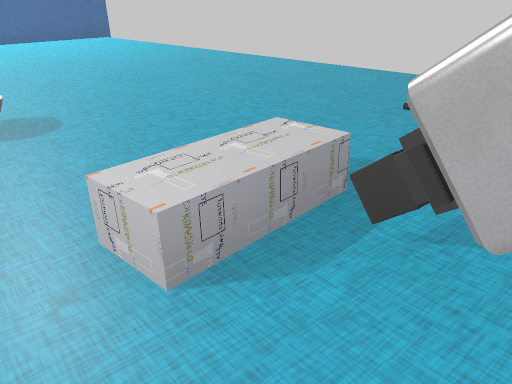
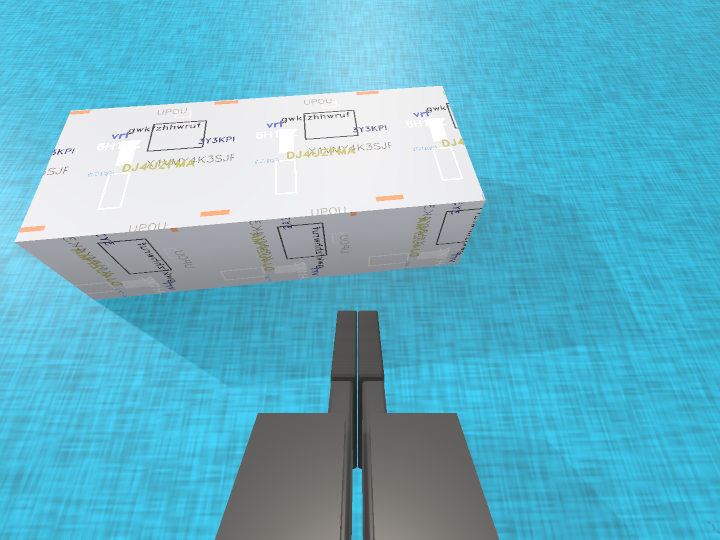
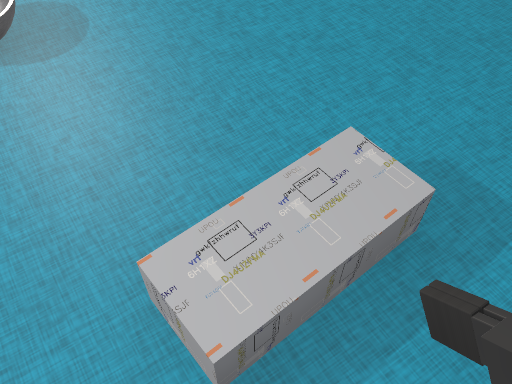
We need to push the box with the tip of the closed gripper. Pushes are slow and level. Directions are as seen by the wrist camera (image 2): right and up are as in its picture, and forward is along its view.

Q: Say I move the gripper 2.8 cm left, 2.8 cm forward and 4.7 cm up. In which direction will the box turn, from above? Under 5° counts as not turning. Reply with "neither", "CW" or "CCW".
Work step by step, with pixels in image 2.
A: The push goes from [357, 350] to [281, 204].
In image 2, it goes mostly up.
The center of mass is at [272, 190]. Projected to the push's height, it's at [270, 182].
The push's line passes through the center of mass.
Pushing up, through the center of mass, slides it with almost no turn.
Answer: neither
